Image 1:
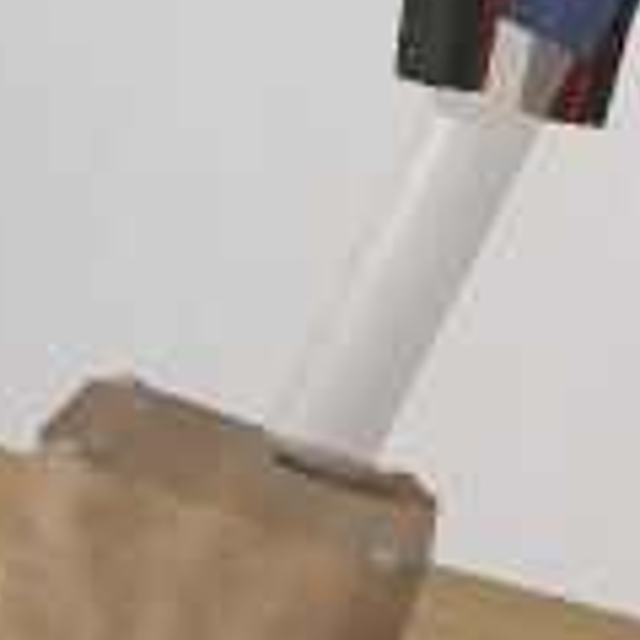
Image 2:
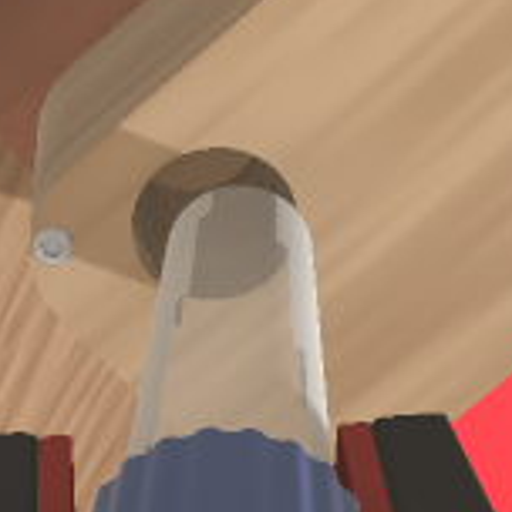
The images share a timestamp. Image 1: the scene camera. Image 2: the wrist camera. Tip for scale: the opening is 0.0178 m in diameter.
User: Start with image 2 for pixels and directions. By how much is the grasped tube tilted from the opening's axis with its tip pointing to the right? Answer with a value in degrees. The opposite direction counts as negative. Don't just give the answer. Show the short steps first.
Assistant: Tip at x=239, y=251
50 mm back along its center line: x=229, y=449
If it were straight, that would be at x=298, y=485
The difference has a component of 58.5 px to the left
At about 12.97 px/mm, that's 58.5 / 12.97 = 4.5 mm
Its rear end leans asin(4.5 / 50) = 5° that way, so its tip points to the right
=> 5
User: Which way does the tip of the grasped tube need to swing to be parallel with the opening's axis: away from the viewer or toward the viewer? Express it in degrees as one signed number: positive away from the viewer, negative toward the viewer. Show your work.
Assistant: If it were straight, the grasped tube would be seen about 23° from end-on
It's seen about 18° from end-on
Its rear end leans 23 - 18 = 5° toward the viewer, so its tip points away from the viewer
=> -5
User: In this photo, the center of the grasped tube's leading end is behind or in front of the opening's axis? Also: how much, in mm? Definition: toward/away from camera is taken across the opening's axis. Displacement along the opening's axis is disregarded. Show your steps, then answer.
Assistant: Image 2: tip at x=239, y=251, opening at x=215, y=225
Image 1: tip at x=310, y=460, opening at x=333, y=476
Let g be the gap along the axis, d the offset away from image 2's camera, and s the offset to the right in image 2
s ≈ 1.9 mm
In image 2 it looks 3.3 mm out along the axis: 0.37 g + 0.93 d - 0.01 s = 3.3
In image 1 it looks 1.0 mm out along the axis: 0.98 g + 0.08 d - 0.15 s = 1.0
Solving: g = 1.1 mm, d = 3.1 mm
=> behind, 3.1 mm
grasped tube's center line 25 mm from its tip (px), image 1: x=389, y=301
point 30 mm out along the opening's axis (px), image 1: x=404, y=275
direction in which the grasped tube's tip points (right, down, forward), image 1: [-0.44, 0.88, 0.16]
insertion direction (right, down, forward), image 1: [-0.33, 0.92, 0.20]
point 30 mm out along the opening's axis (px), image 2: x=241, y=344
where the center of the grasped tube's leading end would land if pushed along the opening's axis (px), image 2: x=238, y=247
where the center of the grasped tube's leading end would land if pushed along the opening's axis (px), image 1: x=308, y=467
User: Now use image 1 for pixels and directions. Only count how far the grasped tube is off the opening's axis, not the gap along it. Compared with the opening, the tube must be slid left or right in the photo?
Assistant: Right
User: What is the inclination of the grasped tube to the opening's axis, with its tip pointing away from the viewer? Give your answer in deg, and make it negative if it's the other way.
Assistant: -2
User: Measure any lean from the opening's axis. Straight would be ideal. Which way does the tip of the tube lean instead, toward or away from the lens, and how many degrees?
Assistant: Toward the lens, 2°
